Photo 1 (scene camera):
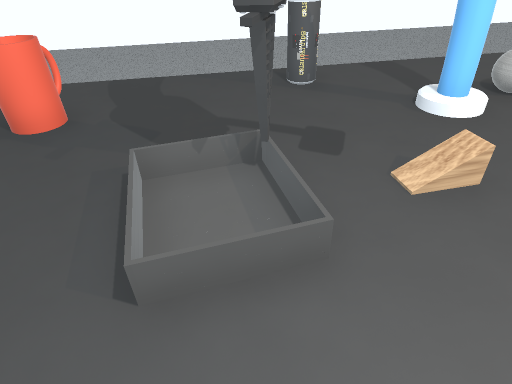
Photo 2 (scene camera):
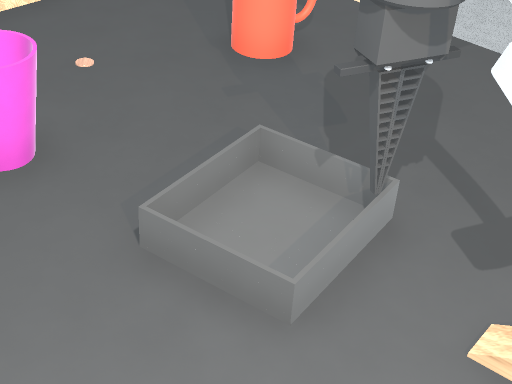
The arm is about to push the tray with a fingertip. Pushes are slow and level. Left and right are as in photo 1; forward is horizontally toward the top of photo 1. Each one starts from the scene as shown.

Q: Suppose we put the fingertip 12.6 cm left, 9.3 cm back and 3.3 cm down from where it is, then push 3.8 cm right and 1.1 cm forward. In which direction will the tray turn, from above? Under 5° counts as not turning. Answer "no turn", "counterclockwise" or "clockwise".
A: no turn

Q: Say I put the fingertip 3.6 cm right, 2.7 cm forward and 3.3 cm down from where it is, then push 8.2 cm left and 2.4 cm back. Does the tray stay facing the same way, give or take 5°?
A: No.

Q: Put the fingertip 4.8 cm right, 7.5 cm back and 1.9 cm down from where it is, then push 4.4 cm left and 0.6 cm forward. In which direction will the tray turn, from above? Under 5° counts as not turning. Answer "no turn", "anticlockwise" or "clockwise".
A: no turn

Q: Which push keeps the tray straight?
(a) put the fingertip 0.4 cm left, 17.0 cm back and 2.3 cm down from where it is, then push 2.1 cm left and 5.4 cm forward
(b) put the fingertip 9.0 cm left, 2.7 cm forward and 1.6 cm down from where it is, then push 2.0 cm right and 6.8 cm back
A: (a)

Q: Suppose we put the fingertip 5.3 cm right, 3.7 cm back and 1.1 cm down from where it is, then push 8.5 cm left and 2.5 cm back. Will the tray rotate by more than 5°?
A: No

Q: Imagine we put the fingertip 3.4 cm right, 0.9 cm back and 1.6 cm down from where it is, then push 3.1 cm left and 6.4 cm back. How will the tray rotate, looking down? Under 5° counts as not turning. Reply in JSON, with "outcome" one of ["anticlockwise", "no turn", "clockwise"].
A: {"outcome": "clockwise"}
